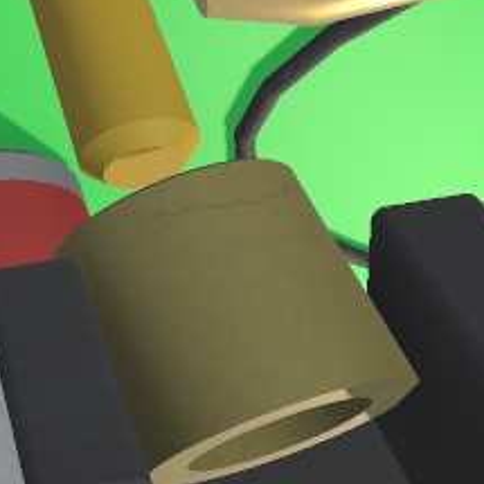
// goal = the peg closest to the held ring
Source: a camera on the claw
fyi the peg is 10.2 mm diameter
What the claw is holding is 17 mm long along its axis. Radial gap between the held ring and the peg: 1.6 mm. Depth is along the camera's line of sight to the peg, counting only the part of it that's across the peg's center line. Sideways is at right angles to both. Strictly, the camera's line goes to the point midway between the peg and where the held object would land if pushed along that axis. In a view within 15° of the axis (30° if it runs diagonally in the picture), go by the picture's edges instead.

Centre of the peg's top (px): [145, 168]
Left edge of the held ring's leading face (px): [50, 271]
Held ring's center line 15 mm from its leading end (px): [267, 413]
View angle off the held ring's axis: 72.4 deg
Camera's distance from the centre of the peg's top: 10.3 cm
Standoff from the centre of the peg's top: 0.59 cm
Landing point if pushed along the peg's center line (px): [146, 157]

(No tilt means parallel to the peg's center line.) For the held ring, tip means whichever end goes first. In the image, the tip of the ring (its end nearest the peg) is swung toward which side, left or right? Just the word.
left

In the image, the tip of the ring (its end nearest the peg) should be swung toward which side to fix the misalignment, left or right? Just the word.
right

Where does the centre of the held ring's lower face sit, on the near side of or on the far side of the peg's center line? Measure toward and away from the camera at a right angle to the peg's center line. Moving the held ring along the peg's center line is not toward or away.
Near side

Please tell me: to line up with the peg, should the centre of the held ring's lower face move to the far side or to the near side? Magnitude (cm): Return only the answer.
Far side, 0.17 cm

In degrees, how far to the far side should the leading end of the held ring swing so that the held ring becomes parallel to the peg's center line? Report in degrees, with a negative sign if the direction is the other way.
6.3

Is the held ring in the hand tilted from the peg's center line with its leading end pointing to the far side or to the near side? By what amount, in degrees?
Near side, 6.3 deg
